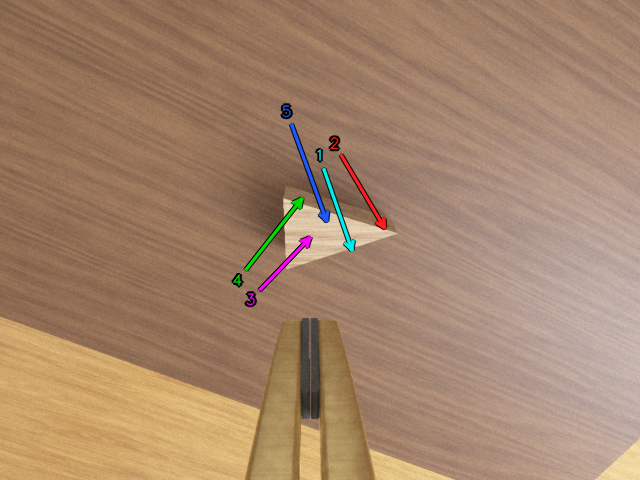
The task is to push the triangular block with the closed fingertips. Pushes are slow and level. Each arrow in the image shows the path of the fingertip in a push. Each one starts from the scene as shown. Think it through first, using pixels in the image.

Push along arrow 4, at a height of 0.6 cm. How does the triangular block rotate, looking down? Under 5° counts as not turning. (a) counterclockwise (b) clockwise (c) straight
Center of mass: [322, 226]
Path: [246, 269] to [301, 199]
Looking along the push, its line passes 2.0 cm left of the center of mass.
Pushing on the left turns it clockwise.
Answer: b

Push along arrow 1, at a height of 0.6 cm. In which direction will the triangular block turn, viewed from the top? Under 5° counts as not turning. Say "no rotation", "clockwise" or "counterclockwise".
Center of mass: [322, 226]
Path: [323, 169] to [351, 249]
Looking along the push, its line passes 1.3 cm left of the center of mass.
Pushing on the left turns it clockwise.
Answer: clockwise
